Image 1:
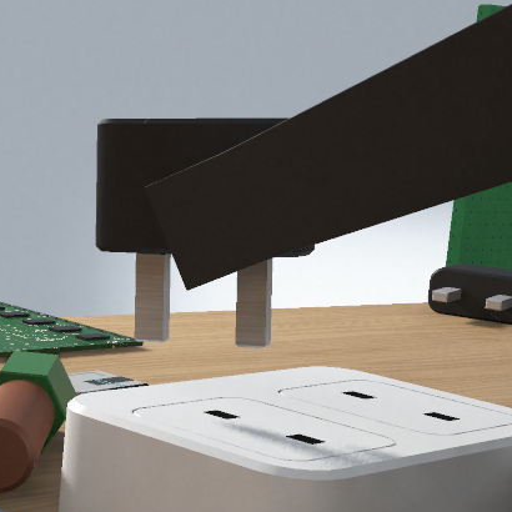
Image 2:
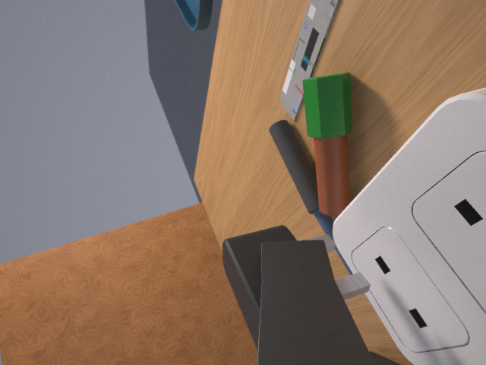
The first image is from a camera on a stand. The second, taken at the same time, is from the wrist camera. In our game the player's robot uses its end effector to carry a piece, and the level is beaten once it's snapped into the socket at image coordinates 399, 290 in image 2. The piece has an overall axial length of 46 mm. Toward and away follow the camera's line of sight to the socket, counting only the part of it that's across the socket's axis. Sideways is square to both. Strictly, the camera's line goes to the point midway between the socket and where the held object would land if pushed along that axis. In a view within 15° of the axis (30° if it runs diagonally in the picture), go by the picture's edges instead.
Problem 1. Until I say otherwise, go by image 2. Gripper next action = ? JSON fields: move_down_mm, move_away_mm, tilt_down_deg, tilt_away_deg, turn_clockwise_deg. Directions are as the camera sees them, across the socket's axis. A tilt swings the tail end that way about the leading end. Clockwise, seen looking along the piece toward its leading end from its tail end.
{"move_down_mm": 18.3, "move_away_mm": -0.8, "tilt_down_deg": 6, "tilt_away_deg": 0, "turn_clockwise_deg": 24}

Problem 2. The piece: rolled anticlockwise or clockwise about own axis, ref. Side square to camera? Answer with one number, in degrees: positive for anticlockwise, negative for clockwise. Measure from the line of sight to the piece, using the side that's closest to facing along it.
35
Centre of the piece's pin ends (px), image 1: (201, 344)
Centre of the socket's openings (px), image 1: (262, 426)
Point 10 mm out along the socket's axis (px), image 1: (267, 378)
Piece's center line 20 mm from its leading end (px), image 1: (203, 247)
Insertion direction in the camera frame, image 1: [-0.08, 0.98, 0.19]
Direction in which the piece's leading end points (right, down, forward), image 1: [-0.01, 0.99, 0.11]
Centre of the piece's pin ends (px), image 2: (347, 260)
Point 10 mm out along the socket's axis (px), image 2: (380, 300)
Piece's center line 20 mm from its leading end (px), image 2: (303, 273)
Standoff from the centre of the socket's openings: 13 mm
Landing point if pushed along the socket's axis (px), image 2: (371, 249)
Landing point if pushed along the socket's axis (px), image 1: (195, 407)
